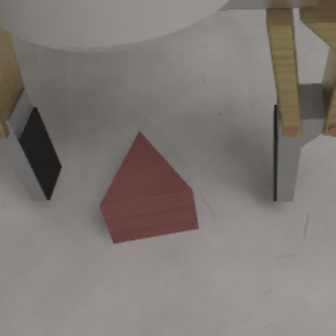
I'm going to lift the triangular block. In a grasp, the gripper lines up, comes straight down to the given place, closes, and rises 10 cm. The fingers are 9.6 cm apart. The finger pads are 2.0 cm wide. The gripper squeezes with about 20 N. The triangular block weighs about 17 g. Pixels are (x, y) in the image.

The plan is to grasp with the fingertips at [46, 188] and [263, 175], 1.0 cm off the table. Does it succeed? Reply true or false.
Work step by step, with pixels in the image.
Way in: clear.
The fingers overlap it by 1.5 cm from their tips.
Width at the pads: 2.4 cm
Once gripped, the pads press on it about 25° from head-on.
Weight: about 17 g
Center of mass: [149, 193], 0.9 cm horizontally from the middle of where it's gripped
The pads can hold that.
Answer: true
